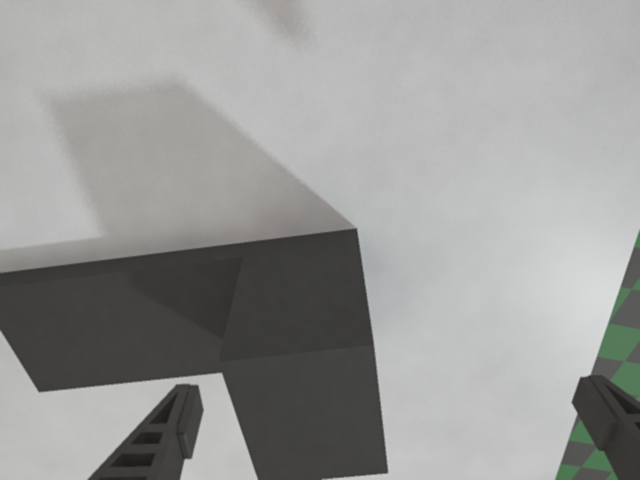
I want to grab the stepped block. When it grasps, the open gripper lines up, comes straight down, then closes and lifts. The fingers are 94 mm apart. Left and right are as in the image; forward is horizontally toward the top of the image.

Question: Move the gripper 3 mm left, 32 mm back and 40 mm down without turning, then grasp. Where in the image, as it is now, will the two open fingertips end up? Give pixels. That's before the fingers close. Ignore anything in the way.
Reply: (226, 370) and (490, 365)

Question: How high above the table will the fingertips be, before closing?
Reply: 44 mm

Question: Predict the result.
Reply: It's held firmly, and lifts cleanly.
